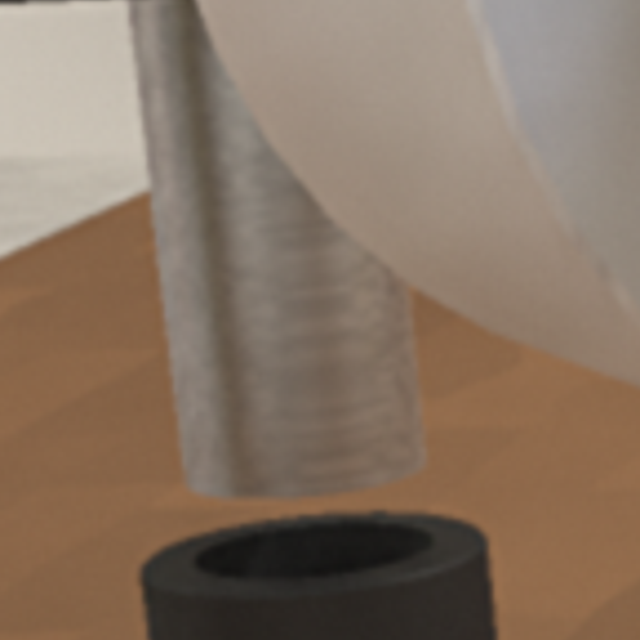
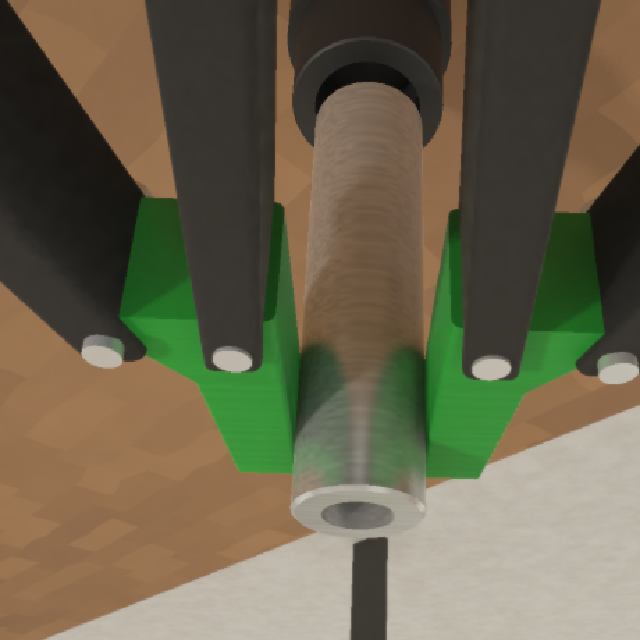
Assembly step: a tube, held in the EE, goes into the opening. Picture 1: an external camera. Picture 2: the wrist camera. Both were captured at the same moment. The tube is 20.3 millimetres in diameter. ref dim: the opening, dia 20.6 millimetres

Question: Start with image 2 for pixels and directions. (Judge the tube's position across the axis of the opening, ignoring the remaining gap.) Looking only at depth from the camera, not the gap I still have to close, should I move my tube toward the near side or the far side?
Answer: Toward the far side.
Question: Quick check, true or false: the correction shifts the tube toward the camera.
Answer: False
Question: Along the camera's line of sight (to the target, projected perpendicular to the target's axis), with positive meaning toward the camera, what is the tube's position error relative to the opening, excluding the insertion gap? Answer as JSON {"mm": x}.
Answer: {"mm": 1}
